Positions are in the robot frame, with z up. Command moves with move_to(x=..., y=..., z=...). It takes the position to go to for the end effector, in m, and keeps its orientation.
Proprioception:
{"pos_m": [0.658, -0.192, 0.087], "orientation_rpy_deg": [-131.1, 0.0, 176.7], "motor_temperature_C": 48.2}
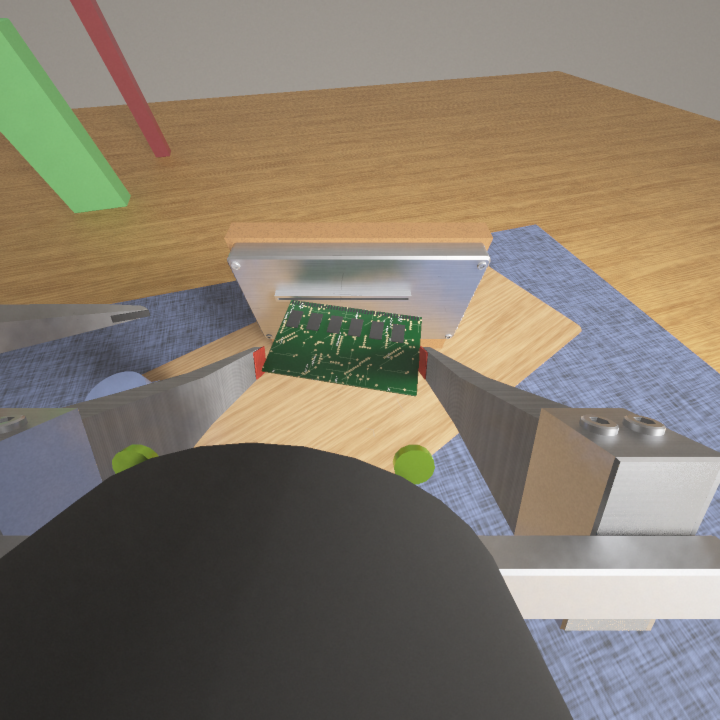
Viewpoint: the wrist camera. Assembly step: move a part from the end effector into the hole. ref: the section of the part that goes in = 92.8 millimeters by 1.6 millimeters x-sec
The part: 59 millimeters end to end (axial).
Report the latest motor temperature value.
48.2 C
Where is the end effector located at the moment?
[0.658, -0.192, 0.087]
